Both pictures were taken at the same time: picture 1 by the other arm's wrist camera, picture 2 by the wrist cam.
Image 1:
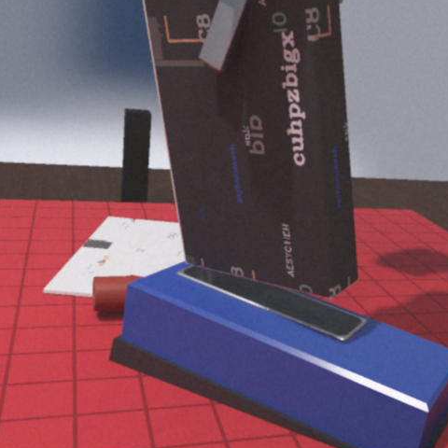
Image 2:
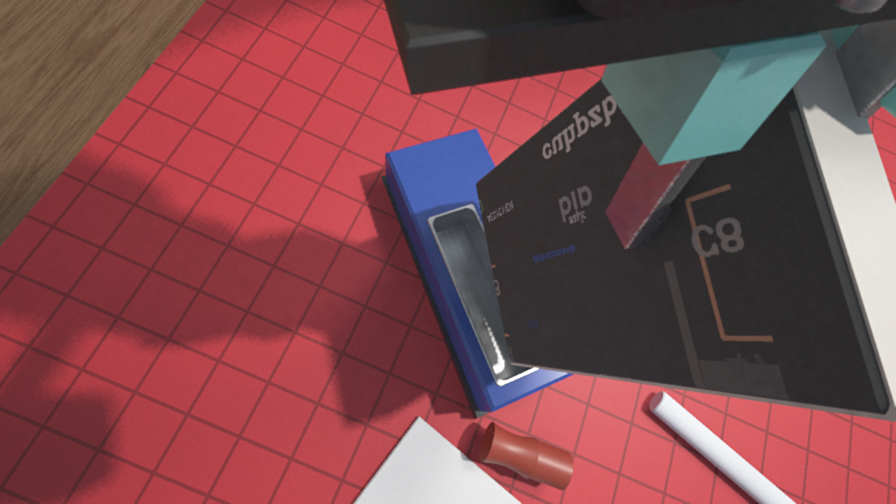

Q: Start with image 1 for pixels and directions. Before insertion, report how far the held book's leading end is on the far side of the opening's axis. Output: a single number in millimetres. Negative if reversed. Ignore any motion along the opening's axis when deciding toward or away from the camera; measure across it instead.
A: -10

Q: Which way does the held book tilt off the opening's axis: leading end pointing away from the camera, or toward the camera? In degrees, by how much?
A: away, 2.3 deg

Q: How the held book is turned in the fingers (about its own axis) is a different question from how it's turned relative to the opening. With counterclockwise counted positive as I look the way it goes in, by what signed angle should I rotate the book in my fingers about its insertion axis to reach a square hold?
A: 2.2°

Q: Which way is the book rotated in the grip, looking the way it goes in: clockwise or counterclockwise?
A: clockwise

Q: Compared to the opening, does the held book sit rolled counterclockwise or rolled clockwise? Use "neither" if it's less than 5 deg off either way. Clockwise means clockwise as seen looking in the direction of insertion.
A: clockwise

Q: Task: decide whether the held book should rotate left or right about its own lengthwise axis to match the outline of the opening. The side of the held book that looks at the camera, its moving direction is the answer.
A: right

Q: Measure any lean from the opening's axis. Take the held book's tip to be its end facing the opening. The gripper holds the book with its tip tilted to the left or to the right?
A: The tip is tilted to the right.

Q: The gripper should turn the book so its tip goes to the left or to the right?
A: So the tip goes to the left.
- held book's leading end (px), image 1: [267, 271]
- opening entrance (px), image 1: [270, 295]
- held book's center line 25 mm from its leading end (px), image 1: [261, 214]
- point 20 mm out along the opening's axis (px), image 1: [278, 252]
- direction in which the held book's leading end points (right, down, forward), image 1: [0.08, 0.94, 0.33]
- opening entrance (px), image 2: [484, 288]
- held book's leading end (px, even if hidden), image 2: [511, 267]
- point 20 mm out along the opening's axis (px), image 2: [494, 275]
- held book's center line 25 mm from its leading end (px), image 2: [543, 257]
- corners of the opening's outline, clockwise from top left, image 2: [430, 219], [471, 205], [544, 363], [499, 383]
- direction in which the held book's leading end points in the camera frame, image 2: [-0.34, 0.18, 0.92]
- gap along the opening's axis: 14 mm
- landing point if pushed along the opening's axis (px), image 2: [502, 277]
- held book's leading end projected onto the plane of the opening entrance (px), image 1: [262, 303]

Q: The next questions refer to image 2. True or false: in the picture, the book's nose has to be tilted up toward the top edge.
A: False

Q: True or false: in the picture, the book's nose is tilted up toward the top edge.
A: True
